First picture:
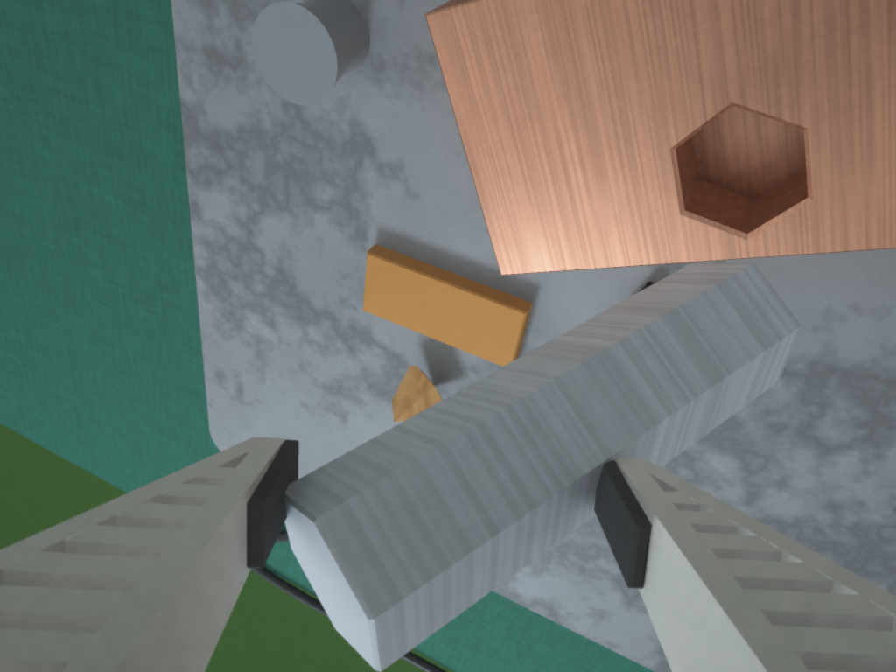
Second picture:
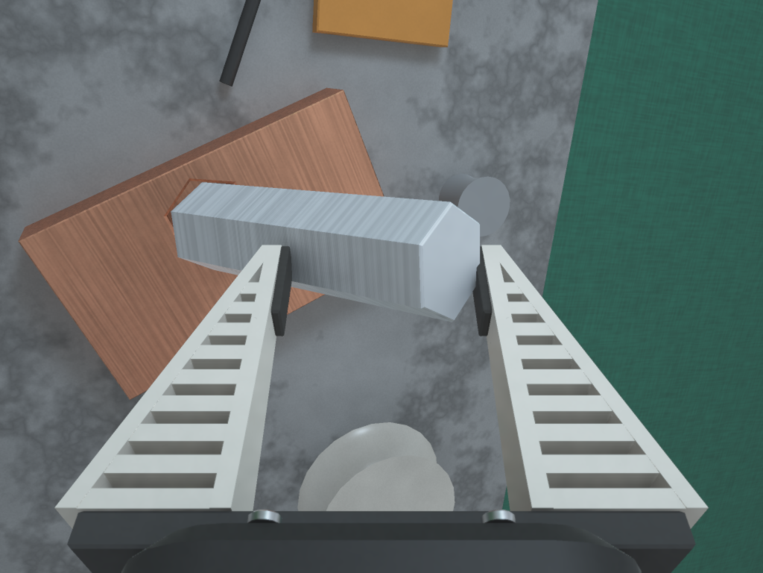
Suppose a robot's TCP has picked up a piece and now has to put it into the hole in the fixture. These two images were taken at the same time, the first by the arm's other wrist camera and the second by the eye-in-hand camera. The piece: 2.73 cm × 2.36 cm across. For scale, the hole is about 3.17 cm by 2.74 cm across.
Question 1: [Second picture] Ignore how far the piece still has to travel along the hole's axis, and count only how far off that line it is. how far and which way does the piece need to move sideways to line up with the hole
7 mm right
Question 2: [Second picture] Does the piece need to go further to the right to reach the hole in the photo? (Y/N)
Y
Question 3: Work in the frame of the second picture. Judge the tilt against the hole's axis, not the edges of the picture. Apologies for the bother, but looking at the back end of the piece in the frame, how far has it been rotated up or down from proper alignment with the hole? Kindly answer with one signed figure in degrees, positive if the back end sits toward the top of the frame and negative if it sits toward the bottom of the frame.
+4°
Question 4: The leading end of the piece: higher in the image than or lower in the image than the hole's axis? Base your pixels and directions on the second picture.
Higher
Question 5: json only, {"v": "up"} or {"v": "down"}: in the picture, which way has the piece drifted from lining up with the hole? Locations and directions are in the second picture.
{"v": "up"}
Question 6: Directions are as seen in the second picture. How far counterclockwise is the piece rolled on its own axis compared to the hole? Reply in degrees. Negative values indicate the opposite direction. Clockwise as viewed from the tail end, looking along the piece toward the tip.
-21
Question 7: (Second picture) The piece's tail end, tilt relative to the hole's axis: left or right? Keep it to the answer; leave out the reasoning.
Right
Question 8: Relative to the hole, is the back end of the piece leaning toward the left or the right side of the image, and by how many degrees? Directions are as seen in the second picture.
Toward the right side, 28 degrees
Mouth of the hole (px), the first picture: [739, 174]
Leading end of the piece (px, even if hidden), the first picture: [735, 320]
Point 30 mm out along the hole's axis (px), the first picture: [722, 232]
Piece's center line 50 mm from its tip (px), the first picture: [541, 443]
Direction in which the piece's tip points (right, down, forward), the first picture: [0.79, -0.40, 0.46]
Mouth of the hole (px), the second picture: [210, 218]
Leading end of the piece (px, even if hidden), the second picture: [207, 226]
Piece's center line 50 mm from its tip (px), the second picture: [324, 244]
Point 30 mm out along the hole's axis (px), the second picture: [223, 238]
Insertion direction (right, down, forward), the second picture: [-0.39, -0.31, 0.87]
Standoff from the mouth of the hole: 0.047 m
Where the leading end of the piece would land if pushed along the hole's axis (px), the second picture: [189, 197]
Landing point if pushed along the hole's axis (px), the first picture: [760, 214]
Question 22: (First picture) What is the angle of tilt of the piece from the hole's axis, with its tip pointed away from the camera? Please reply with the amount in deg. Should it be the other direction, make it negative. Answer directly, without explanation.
-2
